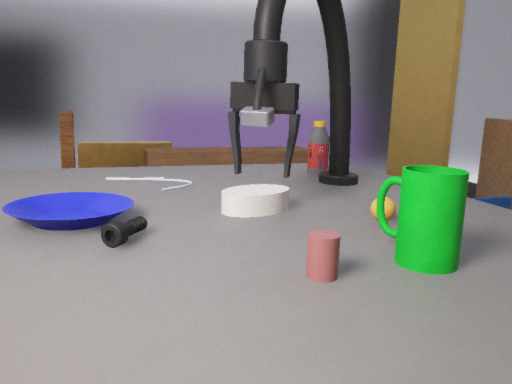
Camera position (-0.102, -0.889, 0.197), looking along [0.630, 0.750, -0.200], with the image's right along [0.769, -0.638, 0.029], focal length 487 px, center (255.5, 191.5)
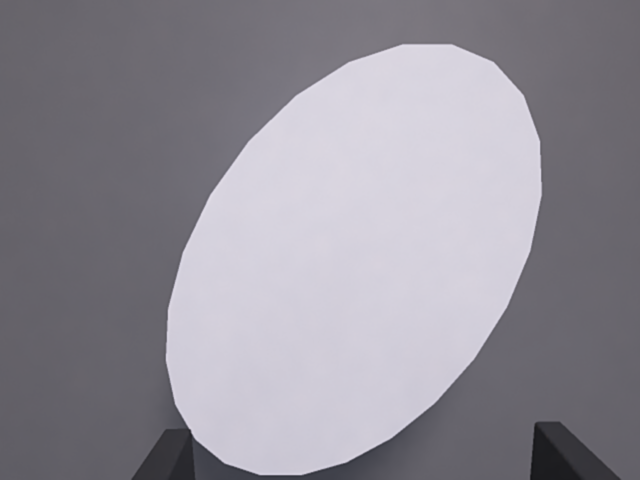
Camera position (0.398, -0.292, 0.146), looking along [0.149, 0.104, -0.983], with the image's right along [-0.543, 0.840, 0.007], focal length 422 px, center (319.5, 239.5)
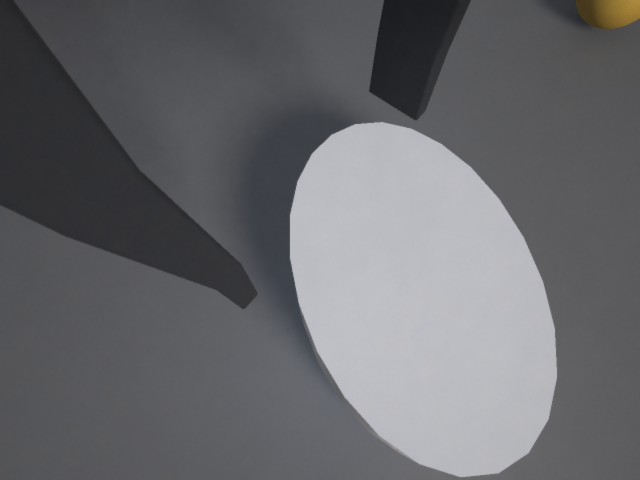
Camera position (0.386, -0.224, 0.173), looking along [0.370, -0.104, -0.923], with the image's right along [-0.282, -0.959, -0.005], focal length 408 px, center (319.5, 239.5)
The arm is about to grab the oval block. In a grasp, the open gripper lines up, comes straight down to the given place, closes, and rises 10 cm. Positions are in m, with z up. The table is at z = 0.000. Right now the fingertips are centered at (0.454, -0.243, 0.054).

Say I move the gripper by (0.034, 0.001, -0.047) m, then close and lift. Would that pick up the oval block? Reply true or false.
false

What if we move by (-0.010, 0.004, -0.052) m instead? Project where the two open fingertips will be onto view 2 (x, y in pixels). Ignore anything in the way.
(258, 350) and (485, 346)
